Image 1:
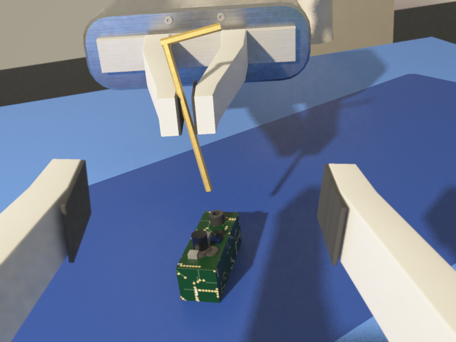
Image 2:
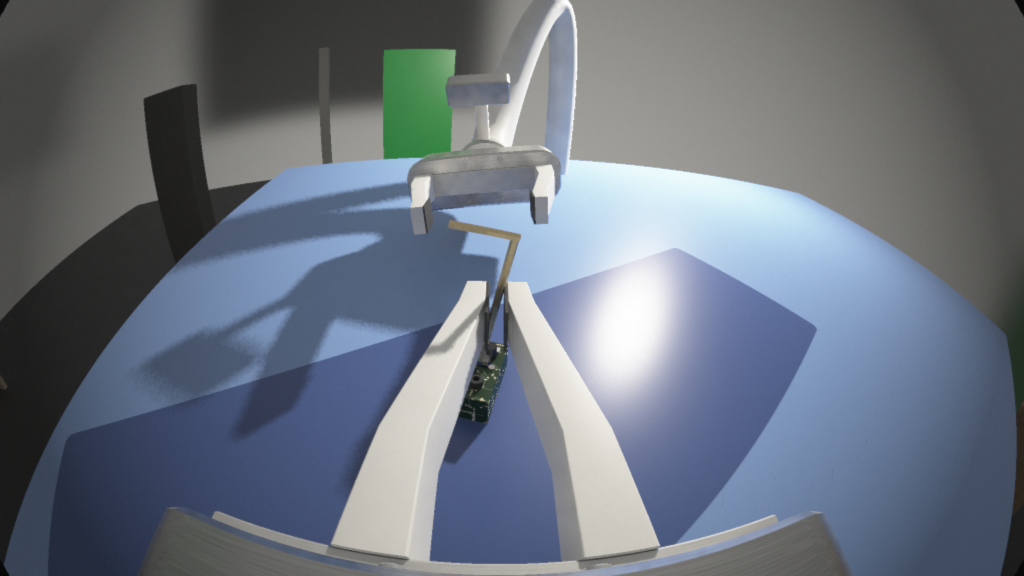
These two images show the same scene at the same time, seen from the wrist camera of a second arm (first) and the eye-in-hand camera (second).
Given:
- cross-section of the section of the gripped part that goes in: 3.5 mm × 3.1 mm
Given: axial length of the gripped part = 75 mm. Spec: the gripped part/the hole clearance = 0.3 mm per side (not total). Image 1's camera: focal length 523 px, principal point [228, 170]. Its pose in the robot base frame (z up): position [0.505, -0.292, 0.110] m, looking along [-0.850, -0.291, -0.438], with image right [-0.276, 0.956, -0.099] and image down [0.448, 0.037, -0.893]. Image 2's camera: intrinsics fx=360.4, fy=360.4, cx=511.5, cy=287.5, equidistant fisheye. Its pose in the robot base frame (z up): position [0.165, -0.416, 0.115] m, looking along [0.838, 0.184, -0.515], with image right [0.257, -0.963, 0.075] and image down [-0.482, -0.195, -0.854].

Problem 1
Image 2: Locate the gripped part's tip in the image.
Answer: [480, 359]

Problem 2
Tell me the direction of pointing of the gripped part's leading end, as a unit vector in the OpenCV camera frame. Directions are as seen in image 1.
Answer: [0.26, 0.92, 0.31]

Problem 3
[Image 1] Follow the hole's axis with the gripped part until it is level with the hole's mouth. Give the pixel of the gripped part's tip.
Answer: [212, 214]

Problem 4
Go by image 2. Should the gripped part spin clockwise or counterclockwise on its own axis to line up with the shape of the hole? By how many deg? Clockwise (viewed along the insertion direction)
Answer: Can't tell exactly from this view: somewhere between 52 degrees clockwise and 3 degrees clockwise. I'd look again from closer, or from another side.

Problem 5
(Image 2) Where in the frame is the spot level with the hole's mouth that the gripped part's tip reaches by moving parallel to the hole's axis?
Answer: [480, 378]

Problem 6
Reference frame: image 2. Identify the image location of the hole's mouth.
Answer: [476, 378]

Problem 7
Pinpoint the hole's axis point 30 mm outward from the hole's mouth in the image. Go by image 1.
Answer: [209, 159]

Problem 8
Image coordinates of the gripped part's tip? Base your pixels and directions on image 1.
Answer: [209, 190]

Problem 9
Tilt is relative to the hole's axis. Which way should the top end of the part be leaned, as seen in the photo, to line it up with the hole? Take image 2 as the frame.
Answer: Left

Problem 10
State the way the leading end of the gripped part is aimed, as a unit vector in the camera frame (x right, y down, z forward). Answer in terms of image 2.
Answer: [-0.24, 0.76, 0.60]

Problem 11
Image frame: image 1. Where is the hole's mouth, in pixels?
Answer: [216, 213]

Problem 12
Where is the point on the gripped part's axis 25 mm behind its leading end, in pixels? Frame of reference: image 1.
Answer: [195, 143]

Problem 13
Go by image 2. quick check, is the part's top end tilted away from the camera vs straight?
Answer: no

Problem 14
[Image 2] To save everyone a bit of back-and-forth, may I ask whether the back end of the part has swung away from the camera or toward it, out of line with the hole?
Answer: Toward

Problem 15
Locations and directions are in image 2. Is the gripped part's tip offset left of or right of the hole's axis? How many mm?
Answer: 2 mm right

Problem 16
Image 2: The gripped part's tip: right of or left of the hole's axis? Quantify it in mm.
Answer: 2 mm right
